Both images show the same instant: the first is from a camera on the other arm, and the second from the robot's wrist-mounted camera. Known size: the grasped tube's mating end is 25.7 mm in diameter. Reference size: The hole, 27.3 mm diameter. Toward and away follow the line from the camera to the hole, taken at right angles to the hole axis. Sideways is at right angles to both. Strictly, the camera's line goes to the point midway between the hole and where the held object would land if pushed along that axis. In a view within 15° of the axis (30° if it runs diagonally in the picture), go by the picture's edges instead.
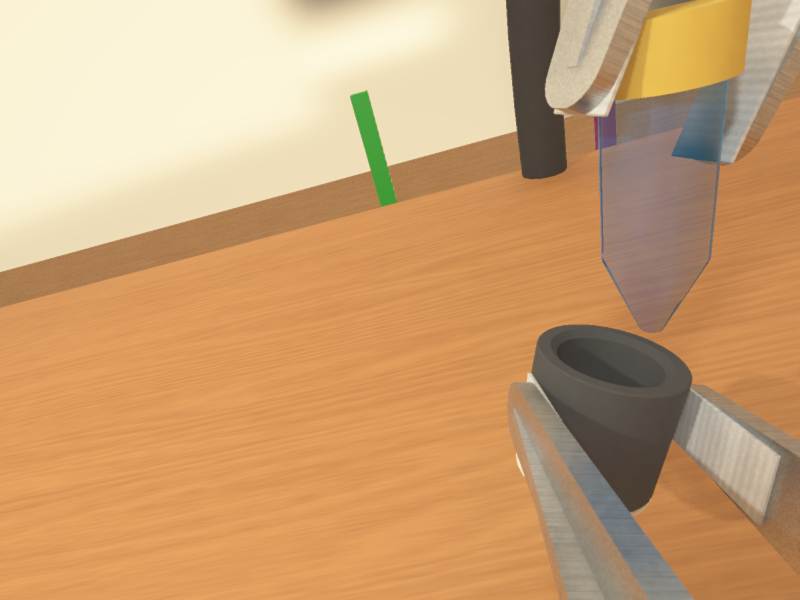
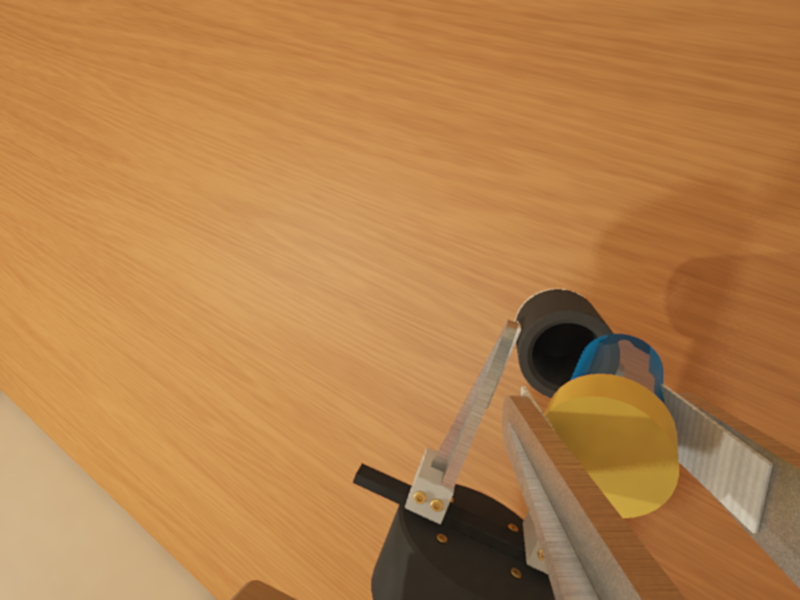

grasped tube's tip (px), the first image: [651, 326]

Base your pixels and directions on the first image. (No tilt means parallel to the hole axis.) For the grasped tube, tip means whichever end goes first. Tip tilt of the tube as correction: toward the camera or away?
As correction, the tip should be tilted 13.4° toward the camera.

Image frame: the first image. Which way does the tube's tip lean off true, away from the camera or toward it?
Away
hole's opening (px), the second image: [568, 357]
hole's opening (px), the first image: [610, 354]
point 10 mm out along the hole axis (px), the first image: [619, 321]

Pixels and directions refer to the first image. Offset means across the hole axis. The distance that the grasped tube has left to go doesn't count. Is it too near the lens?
No

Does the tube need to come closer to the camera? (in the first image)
Yes.
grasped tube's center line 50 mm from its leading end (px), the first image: [656, 155]
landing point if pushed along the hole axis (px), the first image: [648, 337]

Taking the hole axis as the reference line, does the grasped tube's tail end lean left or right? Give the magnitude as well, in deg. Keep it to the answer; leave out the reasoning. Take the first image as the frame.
left, 10.8°
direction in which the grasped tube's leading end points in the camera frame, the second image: [0.48, -0.23, 0.84]
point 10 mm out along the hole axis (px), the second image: [572, 366]

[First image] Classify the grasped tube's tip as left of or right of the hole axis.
right

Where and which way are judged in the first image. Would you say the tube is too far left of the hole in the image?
No
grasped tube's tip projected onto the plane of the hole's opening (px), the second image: [622, 345]
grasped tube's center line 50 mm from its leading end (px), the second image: [613, 403]
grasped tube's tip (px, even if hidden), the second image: [624, 348]
